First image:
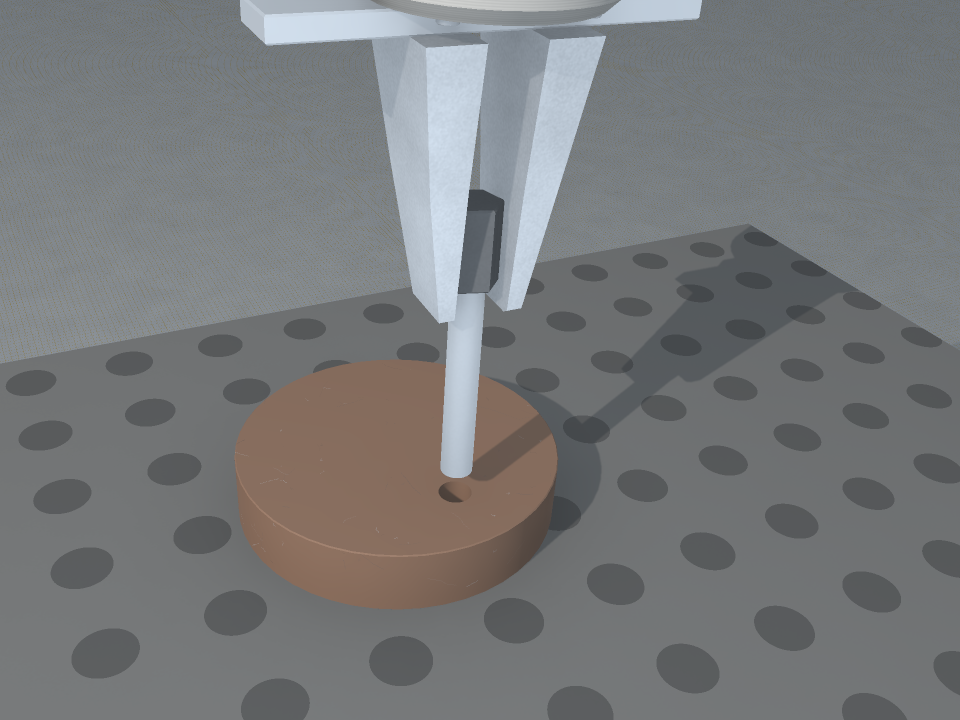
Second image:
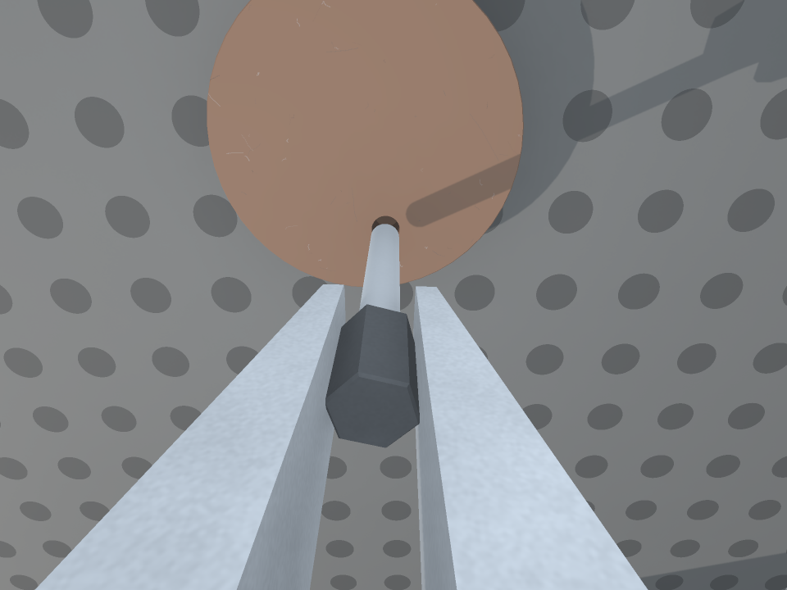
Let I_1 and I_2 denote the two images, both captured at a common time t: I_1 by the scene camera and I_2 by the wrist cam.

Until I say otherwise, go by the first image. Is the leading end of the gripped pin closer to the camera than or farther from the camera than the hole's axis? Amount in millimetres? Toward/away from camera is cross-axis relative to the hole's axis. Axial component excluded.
0.2 mm farther
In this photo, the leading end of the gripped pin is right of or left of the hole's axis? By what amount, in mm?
0.1 mm left
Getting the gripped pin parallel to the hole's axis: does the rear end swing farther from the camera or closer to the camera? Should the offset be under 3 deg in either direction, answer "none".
none
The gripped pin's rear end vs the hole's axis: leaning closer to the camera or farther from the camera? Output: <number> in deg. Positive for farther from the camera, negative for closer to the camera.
0
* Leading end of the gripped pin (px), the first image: (456, 468)
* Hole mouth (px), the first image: (455, 491)
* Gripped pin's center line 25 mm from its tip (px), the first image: (460, 397)
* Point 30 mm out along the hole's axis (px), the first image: (460, 408)
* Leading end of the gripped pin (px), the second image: (385, 237)
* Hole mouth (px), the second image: (385, 229)
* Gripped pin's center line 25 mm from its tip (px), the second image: (382, 267)
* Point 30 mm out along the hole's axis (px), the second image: (383, 262)
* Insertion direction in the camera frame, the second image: [0.01, -0.45, 0.89]
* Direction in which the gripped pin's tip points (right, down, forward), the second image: [0.01, -0.45, 0.89]
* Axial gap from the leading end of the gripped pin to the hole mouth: 8.8 mm
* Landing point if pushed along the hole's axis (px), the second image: (385, 229)
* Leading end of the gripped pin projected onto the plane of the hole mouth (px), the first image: (454, 491)
